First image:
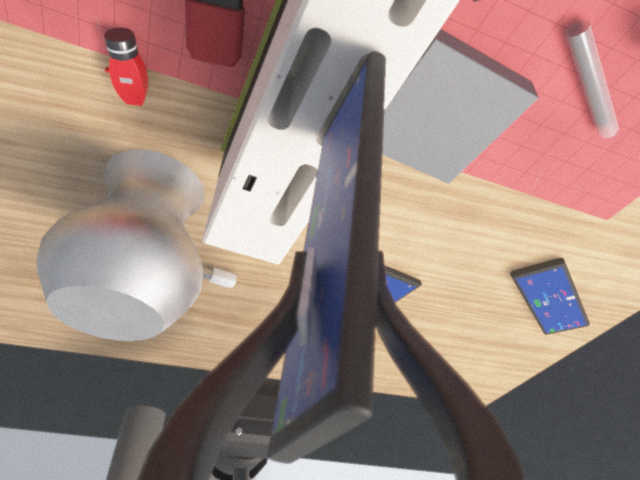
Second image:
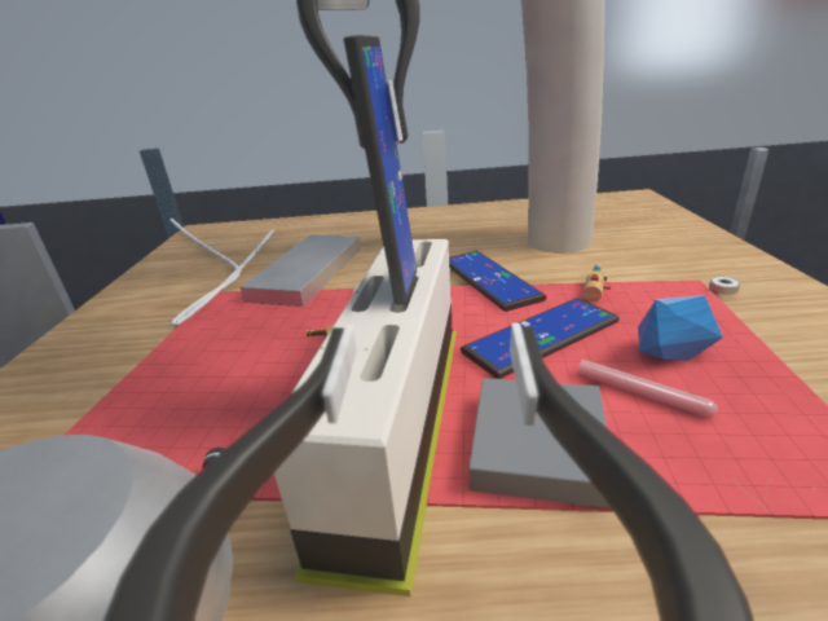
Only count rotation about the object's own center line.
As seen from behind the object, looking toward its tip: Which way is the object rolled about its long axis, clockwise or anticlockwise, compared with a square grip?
Clockwise

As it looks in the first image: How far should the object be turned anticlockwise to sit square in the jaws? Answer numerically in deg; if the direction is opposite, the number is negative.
27

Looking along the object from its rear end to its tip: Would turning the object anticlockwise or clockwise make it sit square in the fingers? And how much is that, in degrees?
27° anticlockwise
